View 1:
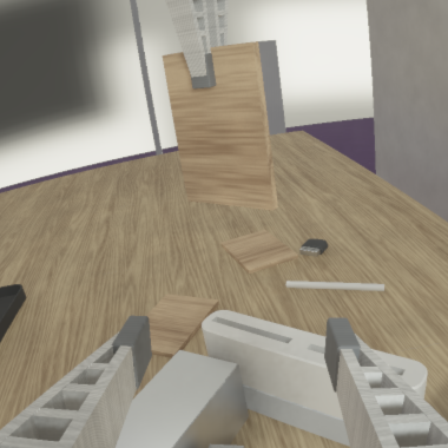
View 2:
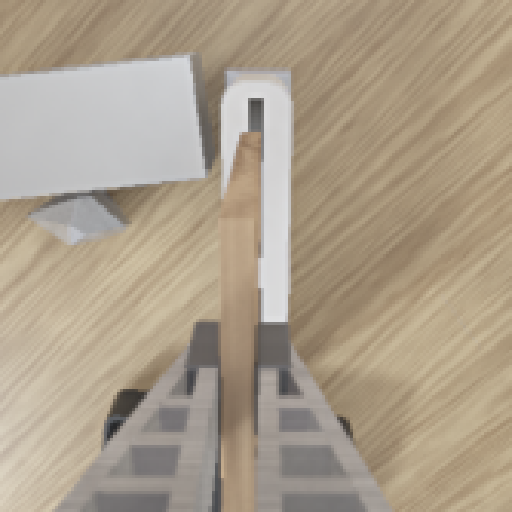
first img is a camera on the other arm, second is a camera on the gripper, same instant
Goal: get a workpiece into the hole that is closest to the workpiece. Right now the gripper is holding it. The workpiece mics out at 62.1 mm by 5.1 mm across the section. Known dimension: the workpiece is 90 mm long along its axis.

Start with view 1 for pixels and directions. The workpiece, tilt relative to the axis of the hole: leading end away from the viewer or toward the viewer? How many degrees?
0 degrees
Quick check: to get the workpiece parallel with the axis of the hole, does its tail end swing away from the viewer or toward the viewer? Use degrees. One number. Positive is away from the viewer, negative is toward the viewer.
0
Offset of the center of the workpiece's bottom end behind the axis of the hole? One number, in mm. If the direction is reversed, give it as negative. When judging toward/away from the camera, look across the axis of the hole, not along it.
-0.2
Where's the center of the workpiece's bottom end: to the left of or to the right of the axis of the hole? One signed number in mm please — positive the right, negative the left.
-0.2
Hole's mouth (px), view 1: (250, 329)
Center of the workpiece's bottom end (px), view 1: (230, 203)
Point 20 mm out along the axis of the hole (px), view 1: (246, 304)
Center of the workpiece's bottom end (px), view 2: (250, 246)
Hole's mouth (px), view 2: (255, 180)
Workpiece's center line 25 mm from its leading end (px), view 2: (248, 277)
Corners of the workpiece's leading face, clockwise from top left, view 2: (240, 131), (260, 131), (259, 351), (241, 350)
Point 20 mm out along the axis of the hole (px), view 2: (254, 191)
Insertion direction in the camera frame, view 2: [-0.02, -0.33, 0.94]
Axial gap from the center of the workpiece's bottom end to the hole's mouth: 89.4 mm
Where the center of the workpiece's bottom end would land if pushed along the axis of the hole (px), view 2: (254, 180)
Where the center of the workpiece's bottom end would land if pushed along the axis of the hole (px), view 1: (249, 329)
